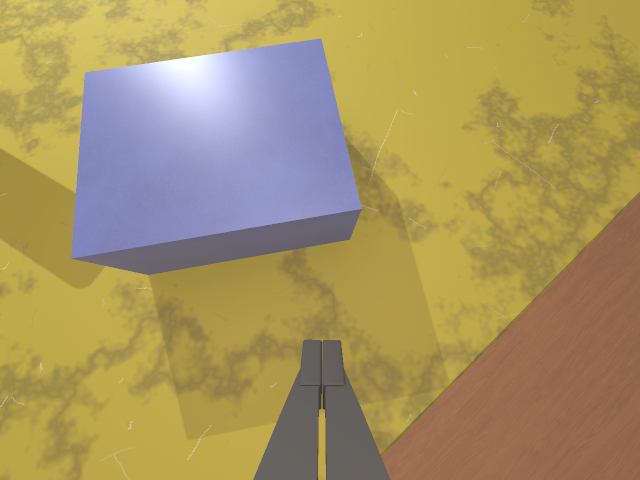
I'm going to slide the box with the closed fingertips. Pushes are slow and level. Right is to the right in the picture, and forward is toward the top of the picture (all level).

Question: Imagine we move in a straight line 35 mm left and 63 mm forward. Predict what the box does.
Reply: It slides along with almost no turn.

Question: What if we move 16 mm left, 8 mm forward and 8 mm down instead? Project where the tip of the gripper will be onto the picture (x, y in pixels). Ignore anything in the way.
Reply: [287, 330]

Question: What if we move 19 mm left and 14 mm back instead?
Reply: [275, 388]

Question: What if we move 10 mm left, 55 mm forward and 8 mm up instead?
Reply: [300, 222]
